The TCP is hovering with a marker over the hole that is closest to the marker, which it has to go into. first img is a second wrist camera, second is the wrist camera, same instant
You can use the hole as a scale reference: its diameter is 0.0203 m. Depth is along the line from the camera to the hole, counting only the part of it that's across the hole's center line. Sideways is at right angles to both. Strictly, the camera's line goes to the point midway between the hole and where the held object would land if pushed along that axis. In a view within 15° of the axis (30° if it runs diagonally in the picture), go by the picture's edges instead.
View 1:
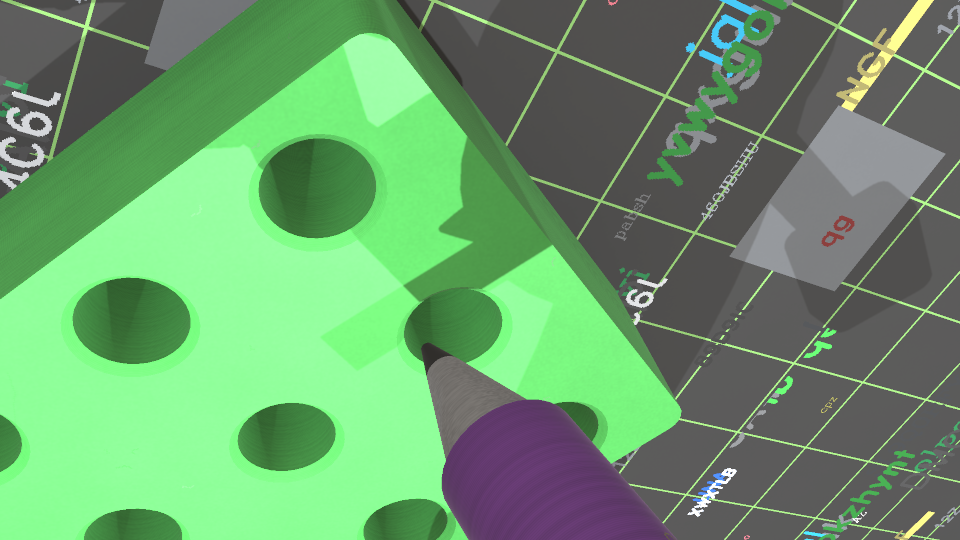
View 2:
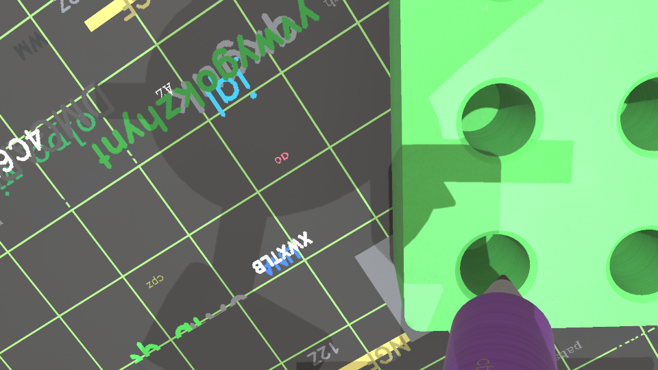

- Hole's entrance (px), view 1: (319, 195)
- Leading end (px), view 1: (426, 348)
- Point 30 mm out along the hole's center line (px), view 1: (335, 301)
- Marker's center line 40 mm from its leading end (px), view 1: (553, 521)
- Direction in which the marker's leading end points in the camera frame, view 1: [-0.41, -0.43, 0.80]
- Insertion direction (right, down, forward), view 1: [-0.22, -0.59, 0.78]
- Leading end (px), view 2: (503, 278)
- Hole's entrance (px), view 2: (496, 269)
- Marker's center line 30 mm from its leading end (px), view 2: (500, 341)
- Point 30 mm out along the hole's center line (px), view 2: (524, 316)
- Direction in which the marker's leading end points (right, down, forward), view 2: [0.27, -0.25, 0.93]
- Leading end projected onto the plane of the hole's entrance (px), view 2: (473, 229)
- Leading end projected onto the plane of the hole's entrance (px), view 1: (392, 218)
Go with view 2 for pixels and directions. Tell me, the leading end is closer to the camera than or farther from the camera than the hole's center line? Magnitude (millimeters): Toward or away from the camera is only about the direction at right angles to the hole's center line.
Closer, 14 mm
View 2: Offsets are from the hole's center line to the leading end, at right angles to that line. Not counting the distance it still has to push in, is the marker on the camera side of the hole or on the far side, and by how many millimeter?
On the camera side, 14 mm.
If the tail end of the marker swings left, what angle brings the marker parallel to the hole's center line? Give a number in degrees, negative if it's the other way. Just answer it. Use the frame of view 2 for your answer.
-12
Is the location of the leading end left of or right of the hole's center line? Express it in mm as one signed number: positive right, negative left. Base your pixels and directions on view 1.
12
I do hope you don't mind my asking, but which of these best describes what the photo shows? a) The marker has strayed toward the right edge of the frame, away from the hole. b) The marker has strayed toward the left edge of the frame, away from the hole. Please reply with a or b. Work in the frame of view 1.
a
